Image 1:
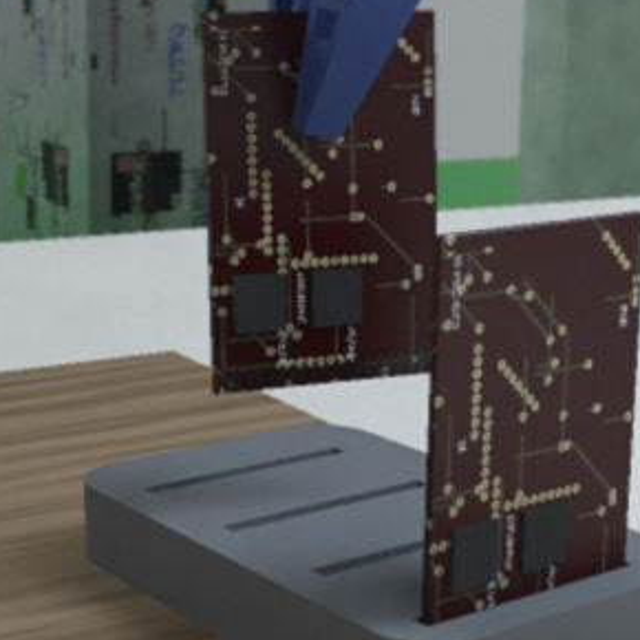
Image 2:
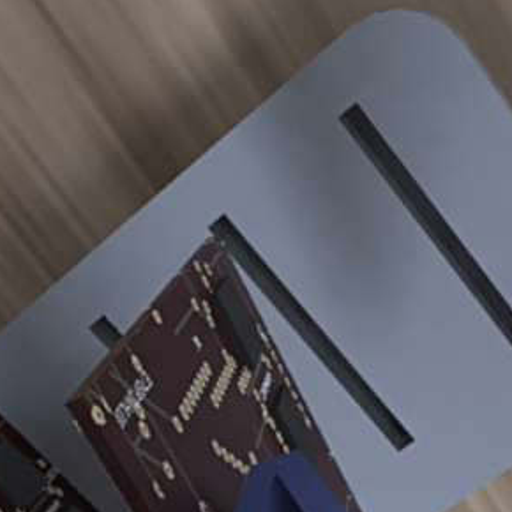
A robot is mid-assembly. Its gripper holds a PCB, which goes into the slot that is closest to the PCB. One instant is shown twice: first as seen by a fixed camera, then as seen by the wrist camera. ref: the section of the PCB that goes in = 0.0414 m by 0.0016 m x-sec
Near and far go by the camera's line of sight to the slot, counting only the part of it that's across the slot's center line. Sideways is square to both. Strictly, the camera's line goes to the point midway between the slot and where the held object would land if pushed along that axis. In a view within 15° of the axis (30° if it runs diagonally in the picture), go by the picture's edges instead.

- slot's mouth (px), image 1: (329, 504)
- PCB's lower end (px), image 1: (328, 382)
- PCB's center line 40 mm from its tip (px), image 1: (323, 146)
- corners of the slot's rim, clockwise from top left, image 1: (221, 526), (417, 480), (429, 484), (232, 531)
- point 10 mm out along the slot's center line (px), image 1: (330, 449)
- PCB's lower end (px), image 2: (290, 385)
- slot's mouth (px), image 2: (316, 339)
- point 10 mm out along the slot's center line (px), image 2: (306, 361)
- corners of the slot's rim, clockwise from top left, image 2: (206, 227), (224, 213), (415, 440), (398, 452)
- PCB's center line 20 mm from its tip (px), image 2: (275, 441)
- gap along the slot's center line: 21.8 mm
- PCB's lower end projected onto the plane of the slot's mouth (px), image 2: (314, 334)
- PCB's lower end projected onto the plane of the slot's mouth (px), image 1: (325, 505)
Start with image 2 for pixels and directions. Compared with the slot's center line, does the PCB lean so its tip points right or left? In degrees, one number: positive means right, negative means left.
-3
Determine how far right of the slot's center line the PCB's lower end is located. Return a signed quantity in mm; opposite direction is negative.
-0.5
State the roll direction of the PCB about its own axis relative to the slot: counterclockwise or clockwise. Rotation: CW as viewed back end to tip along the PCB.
clockwise
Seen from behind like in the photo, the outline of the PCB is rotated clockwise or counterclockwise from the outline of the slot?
clockwise
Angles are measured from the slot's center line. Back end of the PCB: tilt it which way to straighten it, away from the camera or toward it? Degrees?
Away from the camera, 4°
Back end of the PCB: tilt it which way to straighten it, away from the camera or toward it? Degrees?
Away from the camera, 4°
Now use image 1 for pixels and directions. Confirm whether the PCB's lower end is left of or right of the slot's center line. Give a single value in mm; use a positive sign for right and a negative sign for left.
-0.7
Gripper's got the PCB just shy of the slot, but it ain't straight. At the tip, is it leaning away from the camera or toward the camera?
Toward
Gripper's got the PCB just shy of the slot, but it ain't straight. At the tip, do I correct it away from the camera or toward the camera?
Away
